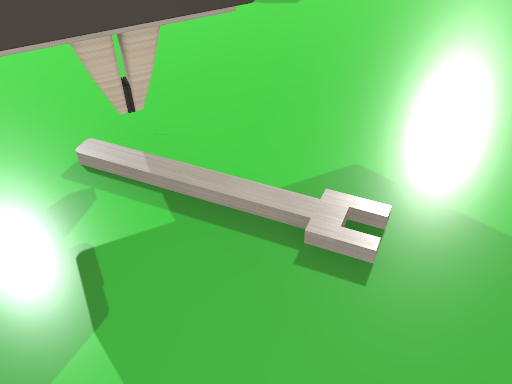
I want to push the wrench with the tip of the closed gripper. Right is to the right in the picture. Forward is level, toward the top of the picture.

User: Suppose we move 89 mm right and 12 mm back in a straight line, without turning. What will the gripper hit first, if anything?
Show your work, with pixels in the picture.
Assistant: Path of the gripper's tip: (129, 108) to (307, 118)
Height above the table: 26 mm to 26 mm
Nothing is in the way.
Answer: Nothing
